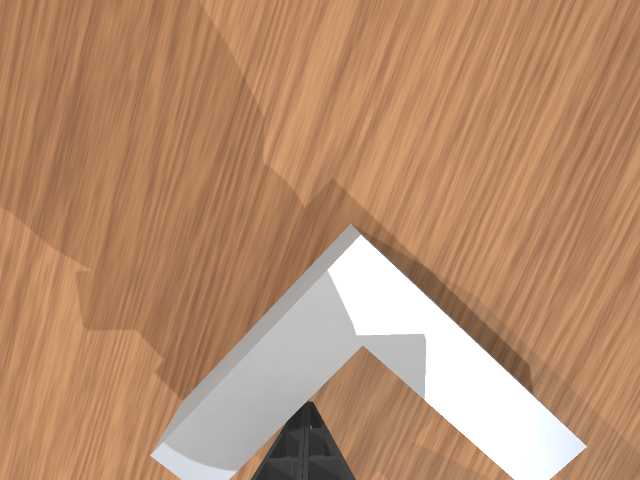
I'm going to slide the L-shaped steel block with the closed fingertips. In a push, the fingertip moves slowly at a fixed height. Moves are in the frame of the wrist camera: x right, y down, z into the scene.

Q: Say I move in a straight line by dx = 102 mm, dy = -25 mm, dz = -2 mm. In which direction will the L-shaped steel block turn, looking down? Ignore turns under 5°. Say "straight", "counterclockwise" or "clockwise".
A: counterclockwise
